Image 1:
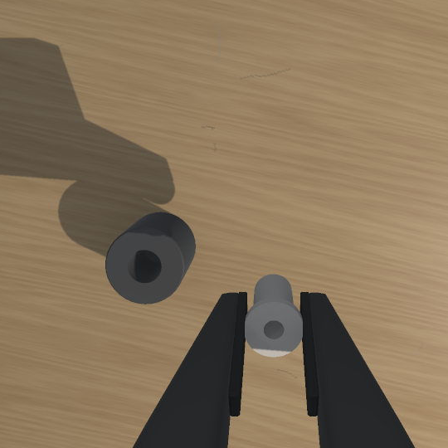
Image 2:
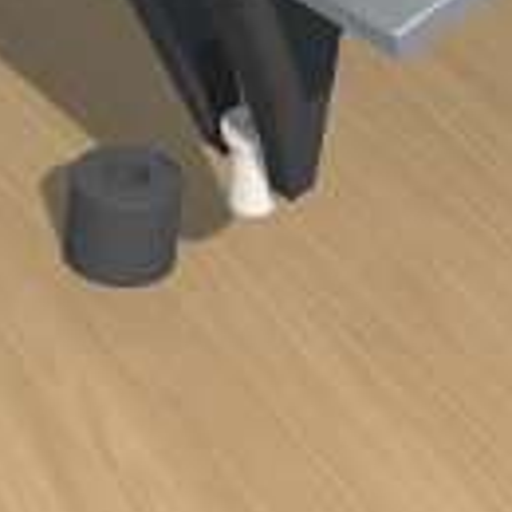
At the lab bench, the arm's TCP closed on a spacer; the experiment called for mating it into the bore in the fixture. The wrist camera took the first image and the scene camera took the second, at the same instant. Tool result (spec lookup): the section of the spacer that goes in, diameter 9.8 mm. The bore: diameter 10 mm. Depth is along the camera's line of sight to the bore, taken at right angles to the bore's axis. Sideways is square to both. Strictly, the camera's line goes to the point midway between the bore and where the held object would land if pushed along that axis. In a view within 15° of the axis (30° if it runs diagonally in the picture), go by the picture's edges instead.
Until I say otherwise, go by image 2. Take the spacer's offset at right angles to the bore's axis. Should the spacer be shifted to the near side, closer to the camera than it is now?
No
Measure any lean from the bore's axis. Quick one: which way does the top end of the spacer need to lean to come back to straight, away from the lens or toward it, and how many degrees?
Away from the lens, 3°
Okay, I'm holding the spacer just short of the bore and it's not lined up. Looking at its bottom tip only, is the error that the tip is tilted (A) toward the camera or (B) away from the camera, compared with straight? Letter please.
B
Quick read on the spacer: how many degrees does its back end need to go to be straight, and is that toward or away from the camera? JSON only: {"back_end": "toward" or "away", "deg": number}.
{"back_end": "away", "deg": 3}
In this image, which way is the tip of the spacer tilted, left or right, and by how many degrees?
Right, 3 degrees
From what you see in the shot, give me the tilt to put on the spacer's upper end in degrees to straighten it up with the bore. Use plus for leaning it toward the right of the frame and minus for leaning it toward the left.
3°
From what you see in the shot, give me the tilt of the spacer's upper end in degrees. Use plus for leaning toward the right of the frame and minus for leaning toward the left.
-3°
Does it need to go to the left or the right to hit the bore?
left
